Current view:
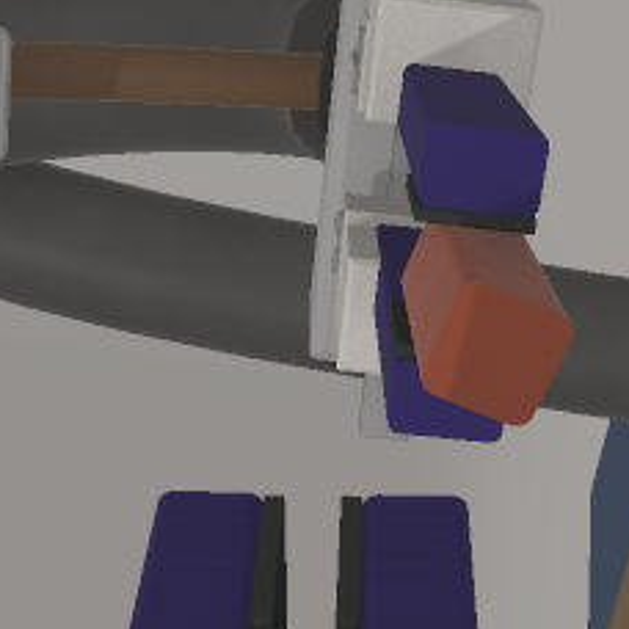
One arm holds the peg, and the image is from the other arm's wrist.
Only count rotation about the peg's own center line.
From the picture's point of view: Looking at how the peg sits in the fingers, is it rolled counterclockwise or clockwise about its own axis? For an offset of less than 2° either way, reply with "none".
Clockwise
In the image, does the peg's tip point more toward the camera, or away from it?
Toward
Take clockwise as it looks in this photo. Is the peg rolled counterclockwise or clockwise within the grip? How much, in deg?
16° clockwise
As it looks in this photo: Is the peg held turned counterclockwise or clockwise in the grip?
Clockwise
